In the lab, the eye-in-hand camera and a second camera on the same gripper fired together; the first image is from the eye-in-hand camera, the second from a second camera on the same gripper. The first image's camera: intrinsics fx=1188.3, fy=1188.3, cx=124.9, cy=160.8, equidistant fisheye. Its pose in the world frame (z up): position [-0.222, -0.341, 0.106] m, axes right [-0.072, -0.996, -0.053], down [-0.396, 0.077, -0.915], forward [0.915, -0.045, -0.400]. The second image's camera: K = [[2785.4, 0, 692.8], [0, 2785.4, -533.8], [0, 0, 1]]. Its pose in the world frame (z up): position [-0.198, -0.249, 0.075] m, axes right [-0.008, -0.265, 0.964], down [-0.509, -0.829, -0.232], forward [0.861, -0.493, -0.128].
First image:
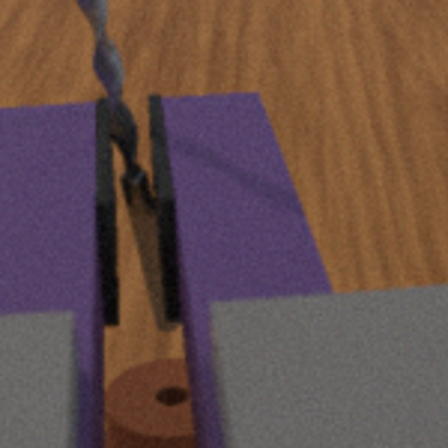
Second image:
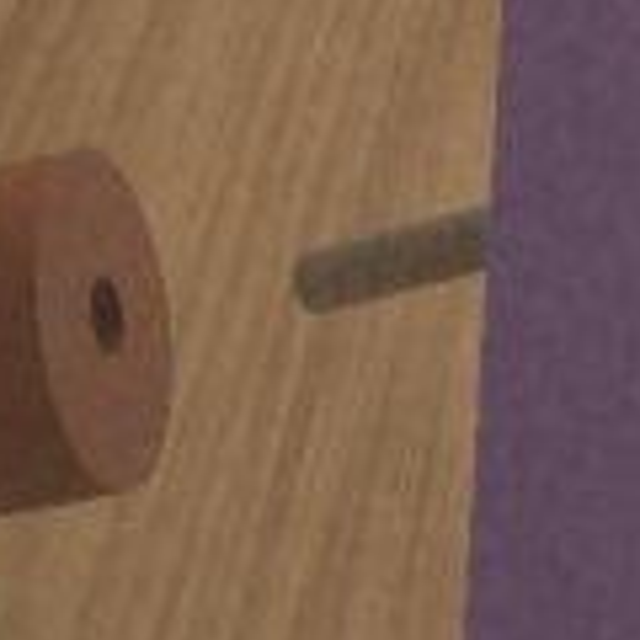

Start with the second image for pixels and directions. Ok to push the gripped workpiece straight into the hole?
No. Tilt the gripped workpiece's tail end 3° down in the image and 10° farther from the camera, pivoting on its leading end. Shift the gripped workpiece 0.05 cm farther from the camera. Then guide it straight in.
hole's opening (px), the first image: (172, 395)
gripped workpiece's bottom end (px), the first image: (169, 325)
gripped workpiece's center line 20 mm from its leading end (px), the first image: (137, 194)
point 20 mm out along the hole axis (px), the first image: (166, 263)
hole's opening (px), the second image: (107, 316)
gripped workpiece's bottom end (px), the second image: (305, 284)
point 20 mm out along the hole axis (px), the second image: (463, 243)
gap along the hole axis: 1.13 cm
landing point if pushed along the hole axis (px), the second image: (105, 325)
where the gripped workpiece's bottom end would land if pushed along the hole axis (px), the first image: (172, 398)
